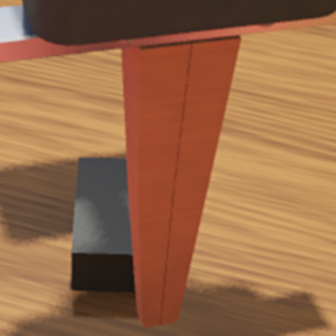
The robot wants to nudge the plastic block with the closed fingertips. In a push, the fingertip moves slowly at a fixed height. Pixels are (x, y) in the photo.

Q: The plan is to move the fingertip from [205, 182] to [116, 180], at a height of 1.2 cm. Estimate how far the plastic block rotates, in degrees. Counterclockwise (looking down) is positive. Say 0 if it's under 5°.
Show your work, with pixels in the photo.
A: In the photo, it goes mostly left.
The center of mass is at [111, 221]. Projected to the push's height, it's at [111, 213].
The push's line passes above the center of mass.
Pushing left, above the center of mass, turns it counterclockwise.
Answer: 27
